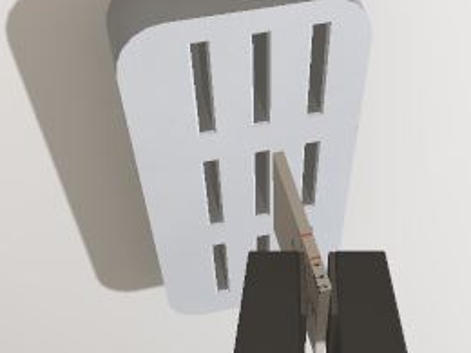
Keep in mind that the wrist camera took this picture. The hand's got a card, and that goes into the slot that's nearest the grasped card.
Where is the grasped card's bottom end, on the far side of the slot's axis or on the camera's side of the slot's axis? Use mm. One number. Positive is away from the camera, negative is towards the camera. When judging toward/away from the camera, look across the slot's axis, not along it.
-1.1
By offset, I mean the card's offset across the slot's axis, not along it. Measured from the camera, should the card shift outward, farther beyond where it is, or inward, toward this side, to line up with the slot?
Outward
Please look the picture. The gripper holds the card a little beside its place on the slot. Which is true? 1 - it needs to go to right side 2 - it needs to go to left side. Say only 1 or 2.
1
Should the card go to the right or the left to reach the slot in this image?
The right
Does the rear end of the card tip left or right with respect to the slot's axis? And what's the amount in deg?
0°
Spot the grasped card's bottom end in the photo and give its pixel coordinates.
(278, 192)
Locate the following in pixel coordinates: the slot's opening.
(260, 82)
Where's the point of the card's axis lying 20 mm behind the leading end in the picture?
(304, 271)
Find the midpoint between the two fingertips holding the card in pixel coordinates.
(315, 283)
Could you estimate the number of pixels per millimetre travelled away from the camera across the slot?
3.4
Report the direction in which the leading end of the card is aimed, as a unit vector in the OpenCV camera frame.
[-0.26, -0.84, 0.48]
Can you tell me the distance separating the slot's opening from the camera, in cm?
16.7 cm
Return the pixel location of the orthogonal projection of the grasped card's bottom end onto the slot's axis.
(298, 188)
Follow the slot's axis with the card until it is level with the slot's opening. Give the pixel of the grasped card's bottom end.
(242, 85)
